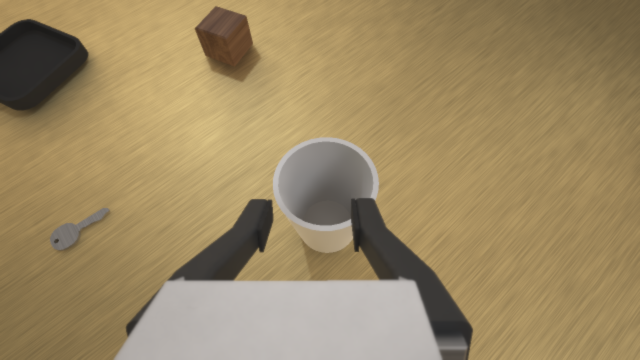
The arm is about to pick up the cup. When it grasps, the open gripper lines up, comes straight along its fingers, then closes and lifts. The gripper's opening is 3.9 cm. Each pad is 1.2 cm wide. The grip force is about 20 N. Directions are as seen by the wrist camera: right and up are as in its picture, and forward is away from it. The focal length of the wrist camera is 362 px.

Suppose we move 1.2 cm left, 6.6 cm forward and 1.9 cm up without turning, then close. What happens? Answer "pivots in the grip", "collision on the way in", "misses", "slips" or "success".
success

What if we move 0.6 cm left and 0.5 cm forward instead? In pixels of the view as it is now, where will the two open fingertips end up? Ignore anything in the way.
(262, 208) and (337, 208)

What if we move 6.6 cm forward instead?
(285, 201) and (342, 201)

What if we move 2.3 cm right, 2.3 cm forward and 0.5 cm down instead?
(319, 215) and (389, 214)

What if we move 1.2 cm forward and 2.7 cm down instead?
(275, 257) and (348, 257)

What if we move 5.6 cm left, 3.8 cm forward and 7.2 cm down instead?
(189, 323) and (253, 323)

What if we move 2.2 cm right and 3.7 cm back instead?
(315, 216) and (413, 216)

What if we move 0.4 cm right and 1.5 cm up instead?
(280, 178) and (358, 177)

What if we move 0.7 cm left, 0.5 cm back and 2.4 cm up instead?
(256, 160) and (336, 159)
